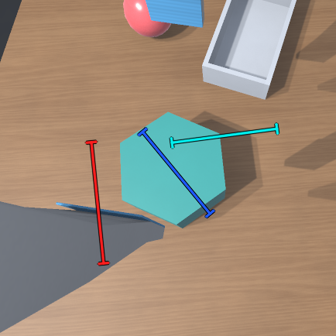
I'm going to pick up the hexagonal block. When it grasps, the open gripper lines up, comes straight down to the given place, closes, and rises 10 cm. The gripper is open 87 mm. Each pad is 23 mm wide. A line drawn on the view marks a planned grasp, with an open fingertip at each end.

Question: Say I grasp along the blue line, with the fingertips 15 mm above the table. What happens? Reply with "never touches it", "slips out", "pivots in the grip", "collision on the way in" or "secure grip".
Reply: secure grip
